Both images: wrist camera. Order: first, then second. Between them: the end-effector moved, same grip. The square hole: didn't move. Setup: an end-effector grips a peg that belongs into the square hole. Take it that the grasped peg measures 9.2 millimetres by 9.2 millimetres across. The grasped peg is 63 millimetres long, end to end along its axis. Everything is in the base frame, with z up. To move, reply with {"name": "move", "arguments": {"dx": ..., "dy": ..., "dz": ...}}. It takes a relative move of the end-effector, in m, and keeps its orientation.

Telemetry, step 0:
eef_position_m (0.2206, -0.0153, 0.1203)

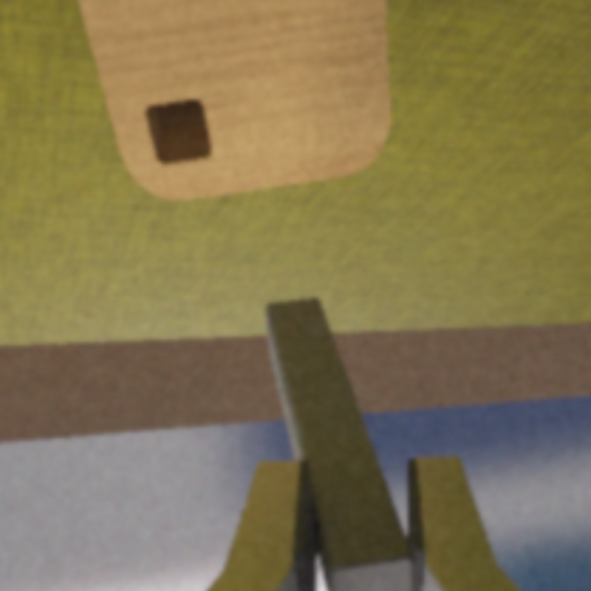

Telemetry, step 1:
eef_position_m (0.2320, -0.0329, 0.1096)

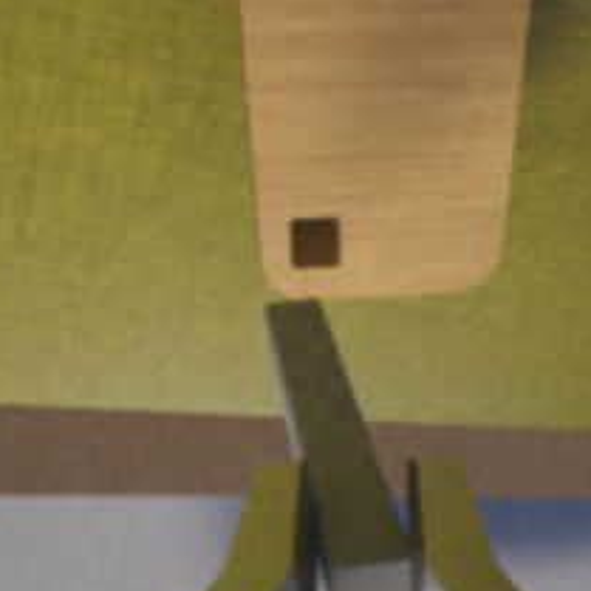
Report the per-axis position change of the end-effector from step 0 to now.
(0.0114, -0.0176, -0.0107)
